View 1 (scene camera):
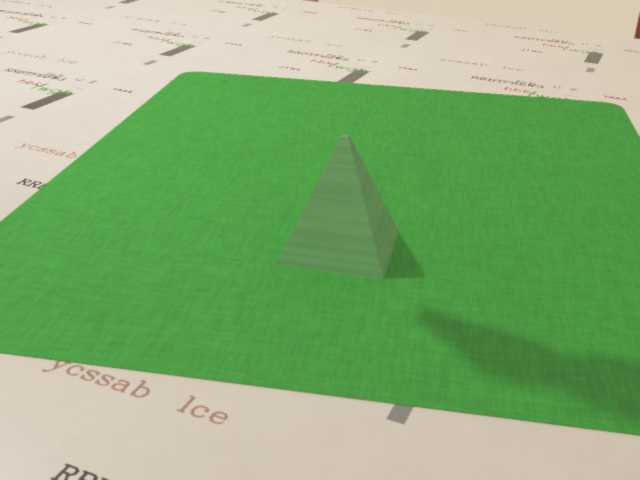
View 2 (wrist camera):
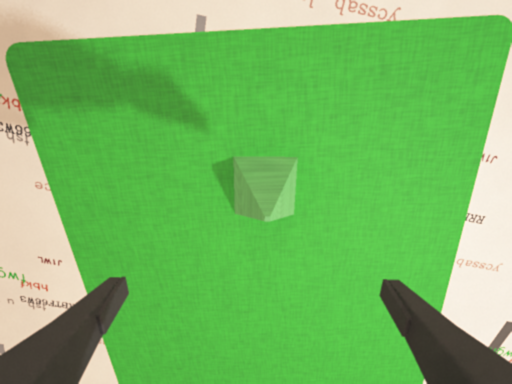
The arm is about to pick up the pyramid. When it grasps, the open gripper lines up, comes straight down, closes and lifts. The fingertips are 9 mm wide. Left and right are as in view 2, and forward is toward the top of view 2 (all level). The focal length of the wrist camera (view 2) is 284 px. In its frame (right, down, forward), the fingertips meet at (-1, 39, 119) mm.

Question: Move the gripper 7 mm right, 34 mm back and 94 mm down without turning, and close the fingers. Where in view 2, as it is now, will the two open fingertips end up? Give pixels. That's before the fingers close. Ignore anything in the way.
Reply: (195, 237) and (332, 238)

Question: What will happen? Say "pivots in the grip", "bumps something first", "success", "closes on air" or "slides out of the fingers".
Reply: closes on air
